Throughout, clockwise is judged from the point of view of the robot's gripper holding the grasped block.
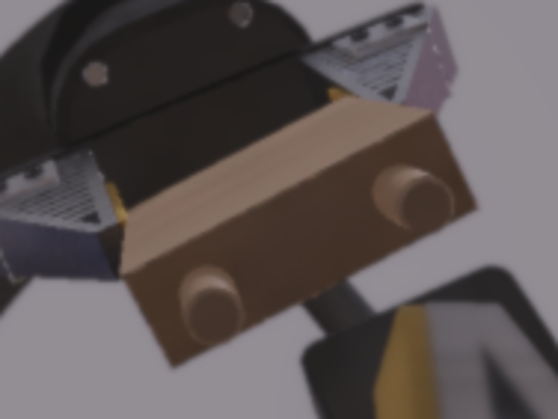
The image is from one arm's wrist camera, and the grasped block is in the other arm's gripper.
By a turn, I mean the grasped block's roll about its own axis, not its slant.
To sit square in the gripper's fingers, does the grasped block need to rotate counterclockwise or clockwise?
Counterclockwise
